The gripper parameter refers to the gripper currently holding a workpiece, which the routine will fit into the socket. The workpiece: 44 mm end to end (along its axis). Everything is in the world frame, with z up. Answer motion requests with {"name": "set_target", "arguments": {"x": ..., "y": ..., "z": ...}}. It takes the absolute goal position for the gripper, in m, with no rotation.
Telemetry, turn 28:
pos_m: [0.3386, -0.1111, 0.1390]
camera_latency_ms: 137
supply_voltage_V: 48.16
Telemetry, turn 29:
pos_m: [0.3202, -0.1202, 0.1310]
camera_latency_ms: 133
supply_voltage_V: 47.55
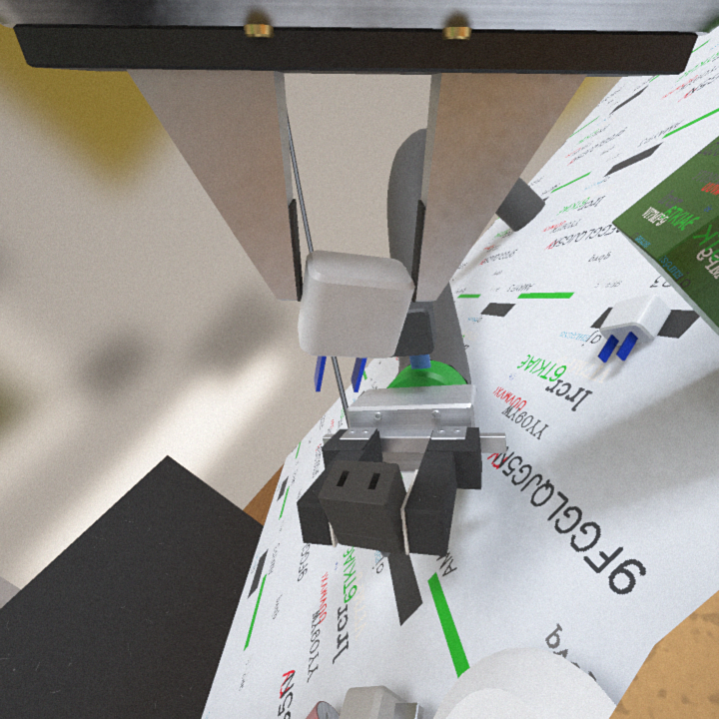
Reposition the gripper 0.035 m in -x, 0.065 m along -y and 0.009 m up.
{"name": "set_target", "arguments": {"x": 0.2852, "y": -0.1852, "z": 0.1400}}
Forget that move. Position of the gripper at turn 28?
[0.3386, -0.1111, 0.1390]
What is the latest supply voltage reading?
47.55 V
